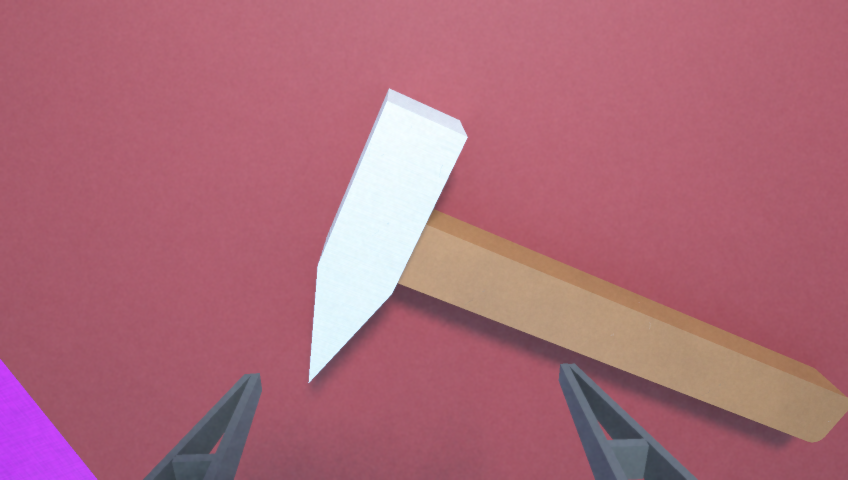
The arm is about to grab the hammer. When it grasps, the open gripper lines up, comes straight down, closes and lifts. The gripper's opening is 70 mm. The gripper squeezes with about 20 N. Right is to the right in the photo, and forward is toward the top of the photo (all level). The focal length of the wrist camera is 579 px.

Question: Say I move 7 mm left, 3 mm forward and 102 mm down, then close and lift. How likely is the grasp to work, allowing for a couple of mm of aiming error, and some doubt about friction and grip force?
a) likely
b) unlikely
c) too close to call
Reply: c

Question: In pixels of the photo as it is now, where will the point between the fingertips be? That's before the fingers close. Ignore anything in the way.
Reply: (388, 215)

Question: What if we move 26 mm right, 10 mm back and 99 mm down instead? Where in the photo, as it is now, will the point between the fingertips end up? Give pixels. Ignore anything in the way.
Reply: (471, 247)

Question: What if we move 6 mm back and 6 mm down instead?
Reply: (411, 383)

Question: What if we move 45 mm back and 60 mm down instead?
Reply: (409, 381)

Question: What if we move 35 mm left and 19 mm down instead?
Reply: (278, 336)
